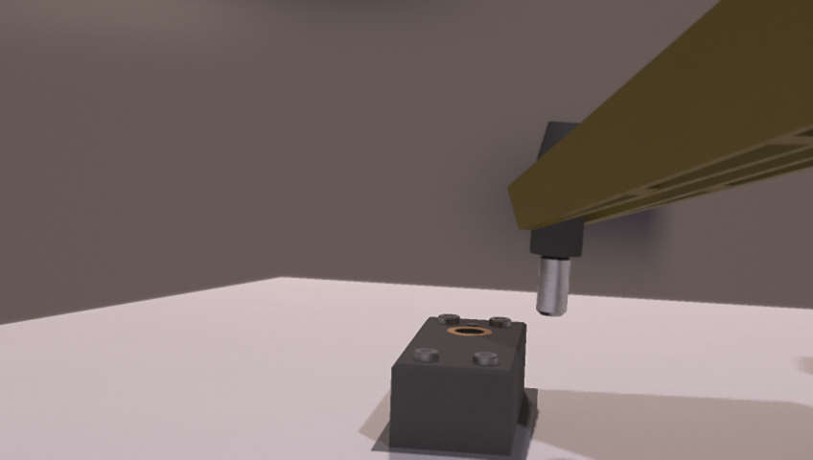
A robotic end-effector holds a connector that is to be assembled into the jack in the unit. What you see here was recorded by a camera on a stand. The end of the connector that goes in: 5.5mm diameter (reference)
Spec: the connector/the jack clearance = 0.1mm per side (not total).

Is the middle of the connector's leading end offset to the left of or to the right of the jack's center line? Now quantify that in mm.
14.9 mm right

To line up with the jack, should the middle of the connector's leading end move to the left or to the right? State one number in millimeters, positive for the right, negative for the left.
-14.9

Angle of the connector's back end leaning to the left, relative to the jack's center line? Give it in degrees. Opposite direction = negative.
-2

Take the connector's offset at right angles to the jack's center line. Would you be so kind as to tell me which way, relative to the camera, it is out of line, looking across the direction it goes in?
Toward the camera

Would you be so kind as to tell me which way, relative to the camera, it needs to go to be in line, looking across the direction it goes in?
Away from the camera
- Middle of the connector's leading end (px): (550, 314)
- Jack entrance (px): (469, 331)
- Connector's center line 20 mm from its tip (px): (559, 203)
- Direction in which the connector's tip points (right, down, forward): [-0.06, 0.99, 0.09]
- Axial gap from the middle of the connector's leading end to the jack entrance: 6.4 mm
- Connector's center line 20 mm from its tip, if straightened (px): (555, 203)
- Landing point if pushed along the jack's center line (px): (549, 349)
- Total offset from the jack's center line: 20.1 mm
